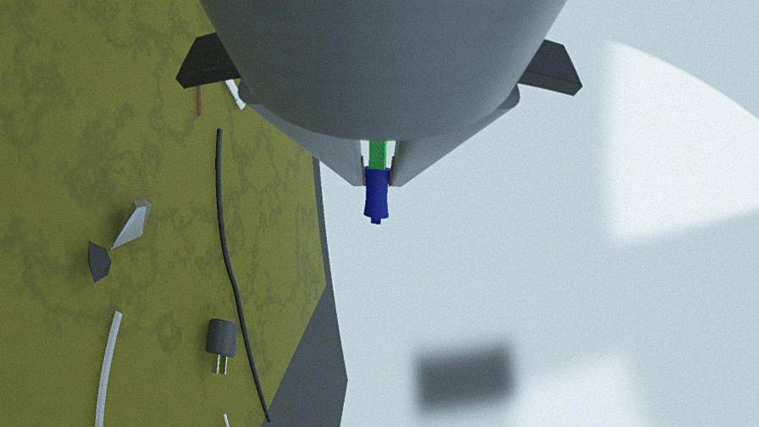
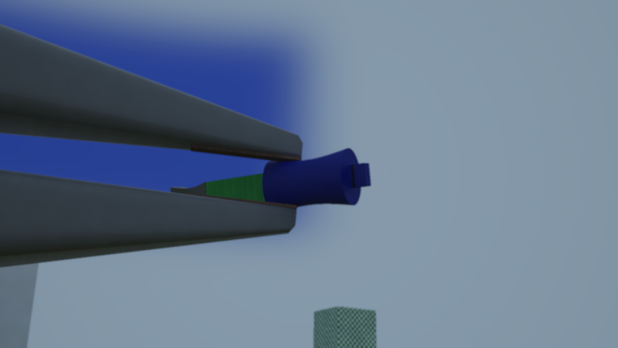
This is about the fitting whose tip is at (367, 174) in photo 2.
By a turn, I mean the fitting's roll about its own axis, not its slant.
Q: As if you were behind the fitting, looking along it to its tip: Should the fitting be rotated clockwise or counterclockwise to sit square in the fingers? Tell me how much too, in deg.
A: 15 degrees counterclockwise
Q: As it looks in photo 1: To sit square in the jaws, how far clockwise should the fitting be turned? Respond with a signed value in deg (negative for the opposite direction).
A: -15
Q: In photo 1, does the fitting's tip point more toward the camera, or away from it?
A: Away
